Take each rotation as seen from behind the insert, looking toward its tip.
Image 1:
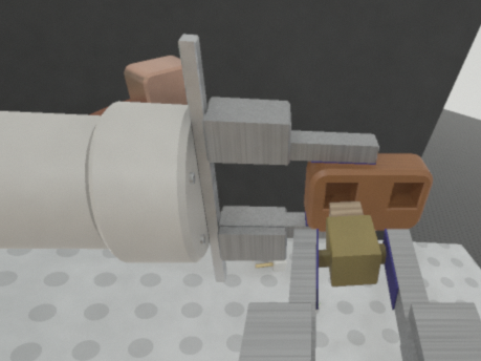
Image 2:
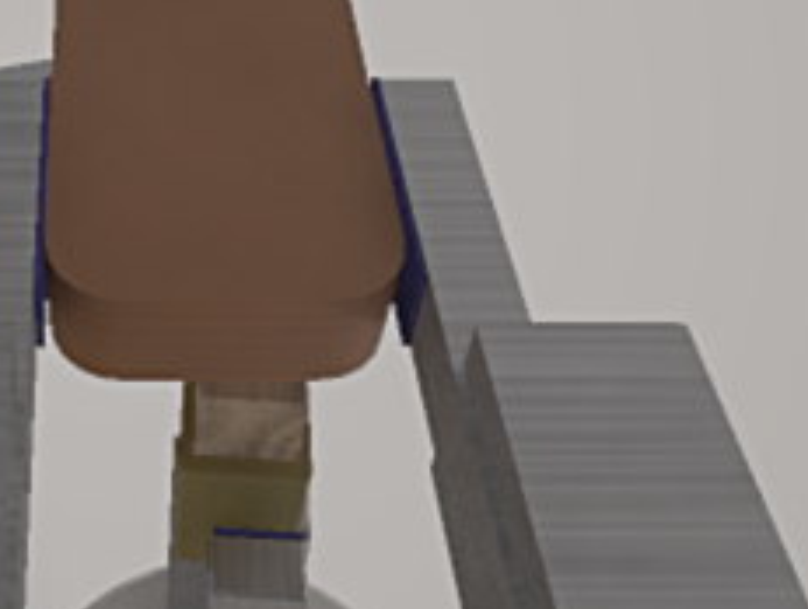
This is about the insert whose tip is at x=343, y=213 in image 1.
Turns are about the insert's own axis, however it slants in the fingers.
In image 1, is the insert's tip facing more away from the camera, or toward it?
away

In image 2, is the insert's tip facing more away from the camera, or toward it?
toward
